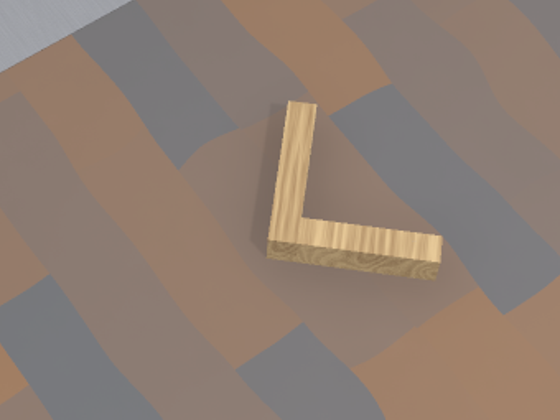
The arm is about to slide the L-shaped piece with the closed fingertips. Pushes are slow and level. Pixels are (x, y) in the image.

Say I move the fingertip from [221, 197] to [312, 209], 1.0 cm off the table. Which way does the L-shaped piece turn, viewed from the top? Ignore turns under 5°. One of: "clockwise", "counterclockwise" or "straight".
straight
